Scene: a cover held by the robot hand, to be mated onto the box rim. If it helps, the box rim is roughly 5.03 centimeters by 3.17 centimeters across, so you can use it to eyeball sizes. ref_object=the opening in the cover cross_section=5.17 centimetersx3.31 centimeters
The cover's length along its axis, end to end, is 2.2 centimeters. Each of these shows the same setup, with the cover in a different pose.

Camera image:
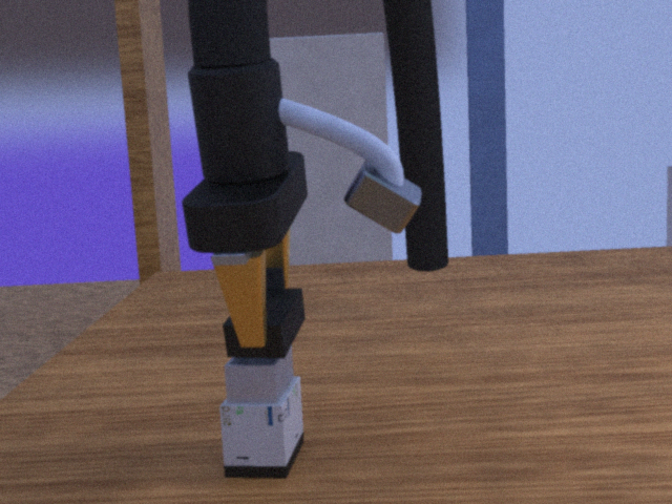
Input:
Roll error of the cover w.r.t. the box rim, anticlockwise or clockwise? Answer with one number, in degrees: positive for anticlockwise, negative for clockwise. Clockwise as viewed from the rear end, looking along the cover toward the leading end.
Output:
-3
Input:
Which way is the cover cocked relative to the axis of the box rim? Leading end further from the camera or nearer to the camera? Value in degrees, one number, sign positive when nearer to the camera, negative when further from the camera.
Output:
-12
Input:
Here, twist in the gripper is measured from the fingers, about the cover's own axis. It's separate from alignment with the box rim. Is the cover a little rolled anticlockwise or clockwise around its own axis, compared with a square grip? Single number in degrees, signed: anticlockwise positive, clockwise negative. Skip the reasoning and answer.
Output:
-3
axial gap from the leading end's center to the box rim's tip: 10.9 mm

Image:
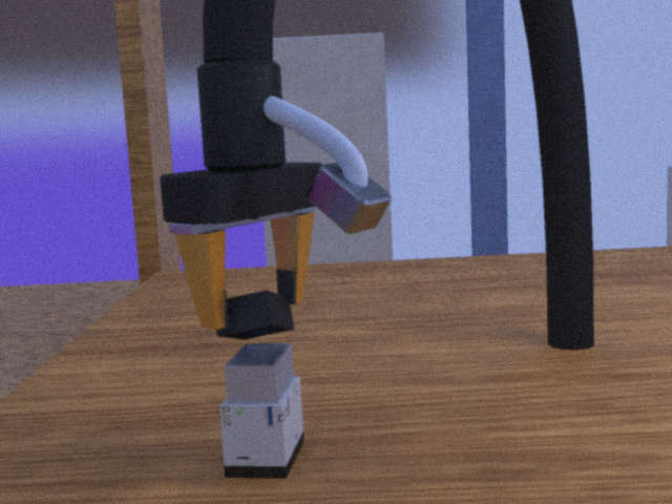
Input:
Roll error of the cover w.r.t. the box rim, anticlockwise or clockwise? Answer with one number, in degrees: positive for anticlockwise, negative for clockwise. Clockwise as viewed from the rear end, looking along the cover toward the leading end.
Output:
-1
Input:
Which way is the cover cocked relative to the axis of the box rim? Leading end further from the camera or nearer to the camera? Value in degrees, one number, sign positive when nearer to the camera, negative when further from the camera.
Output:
20
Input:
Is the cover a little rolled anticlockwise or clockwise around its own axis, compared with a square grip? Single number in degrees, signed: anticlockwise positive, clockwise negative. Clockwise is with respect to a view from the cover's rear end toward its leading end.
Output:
29
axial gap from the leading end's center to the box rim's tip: 11.7 mm

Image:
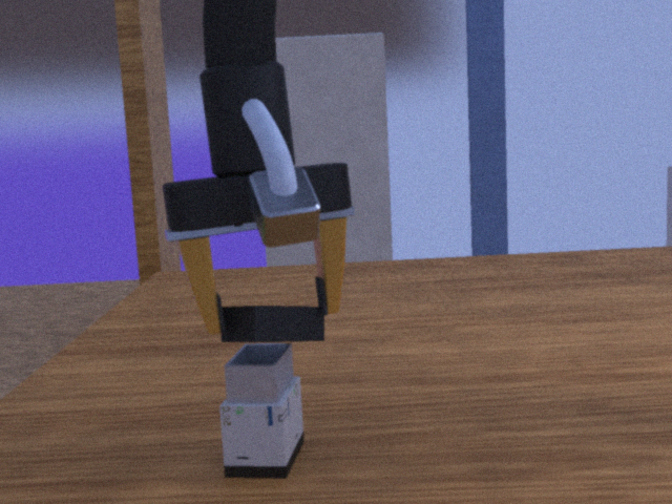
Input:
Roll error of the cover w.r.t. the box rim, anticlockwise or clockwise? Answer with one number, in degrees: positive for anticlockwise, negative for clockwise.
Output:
-39
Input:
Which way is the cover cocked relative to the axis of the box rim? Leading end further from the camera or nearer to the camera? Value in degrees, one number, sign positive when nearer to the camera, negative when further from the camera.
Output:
14
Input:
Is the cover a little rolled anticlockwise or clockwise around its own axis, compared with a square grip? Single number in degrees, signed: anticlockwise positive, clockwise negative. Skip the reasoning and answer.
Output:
28
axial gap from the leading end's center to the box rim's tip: 8.6 mm

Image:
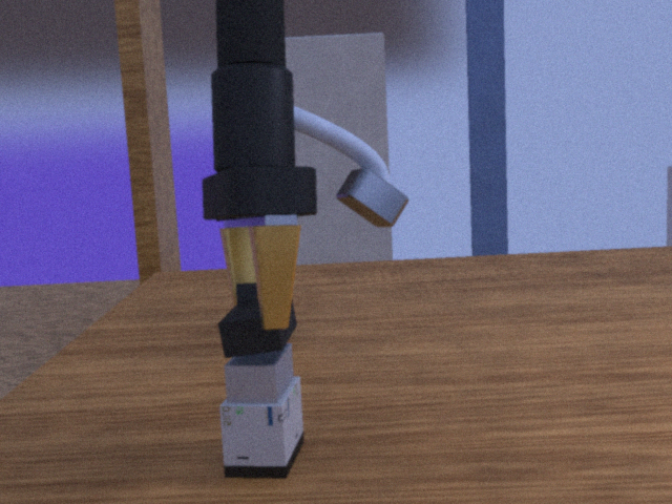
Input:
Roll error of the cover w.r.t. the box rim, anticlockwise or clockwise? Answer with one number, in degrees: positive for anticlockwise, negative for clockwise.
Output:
2
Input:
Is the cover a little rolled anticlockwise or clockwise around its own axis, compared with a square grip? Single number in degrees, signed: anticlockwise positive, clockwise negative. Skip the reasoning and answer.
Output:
-27
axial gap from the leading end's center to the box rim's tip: 8.1 mm

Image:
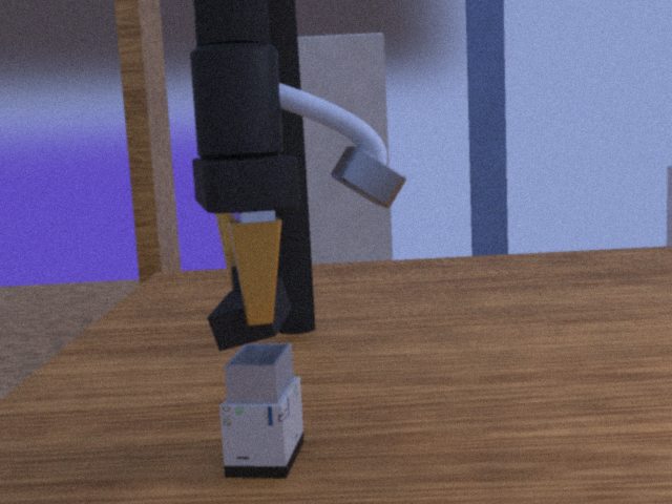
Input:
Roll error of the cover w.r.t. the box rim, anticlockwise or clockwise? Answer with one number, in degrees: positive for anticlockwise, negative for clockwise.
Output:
1
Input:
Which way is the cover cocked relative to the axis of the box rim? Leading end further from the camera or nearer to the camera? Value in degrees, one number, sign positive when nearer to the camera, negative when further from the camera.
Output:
-1
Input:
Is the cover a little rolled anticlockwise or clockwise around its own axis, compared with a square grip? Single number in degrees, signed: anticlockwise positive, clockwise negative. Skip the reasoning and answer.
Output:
-21
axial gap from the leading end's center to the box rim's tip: 18.7 mm

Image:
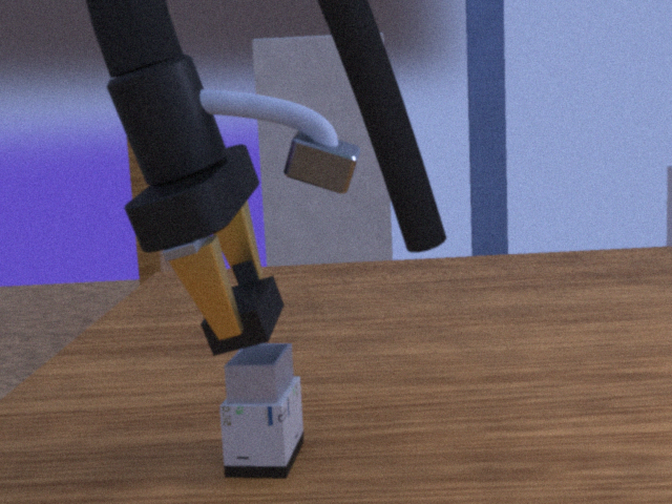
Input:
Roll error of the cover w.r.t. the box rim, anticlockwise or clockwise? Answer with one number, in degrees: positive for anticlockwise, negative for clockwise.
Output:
0
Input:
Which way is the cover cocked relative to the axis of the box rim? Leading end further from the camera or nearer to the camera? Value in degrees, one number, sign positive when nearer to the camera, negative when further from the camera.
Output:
-7
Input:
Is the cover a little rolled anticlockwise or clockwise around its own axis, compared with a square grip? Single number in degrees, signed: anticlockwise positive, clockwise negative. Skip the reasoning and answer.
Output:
0
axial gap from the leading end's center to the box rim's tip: 16.3 mm

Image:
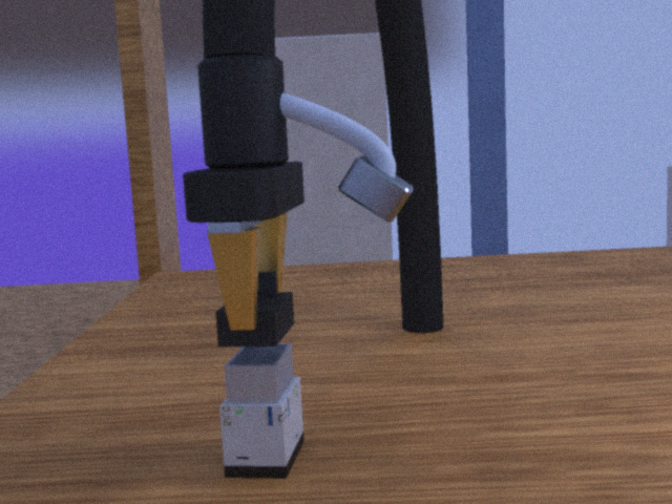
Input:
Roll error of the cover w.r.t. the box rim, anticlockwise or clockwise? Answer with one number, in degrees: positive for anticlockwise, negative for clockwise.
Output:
0
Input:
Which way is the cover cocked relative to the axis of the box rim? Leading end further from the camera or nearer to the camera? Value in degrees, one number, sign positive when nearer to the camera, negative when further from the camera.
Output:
0
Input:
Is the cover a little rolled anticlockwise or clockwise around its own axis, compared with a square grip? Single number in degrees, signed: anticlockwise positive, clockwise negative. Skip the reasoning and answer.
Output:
0
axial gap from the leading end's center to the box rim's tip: 12.4 mm
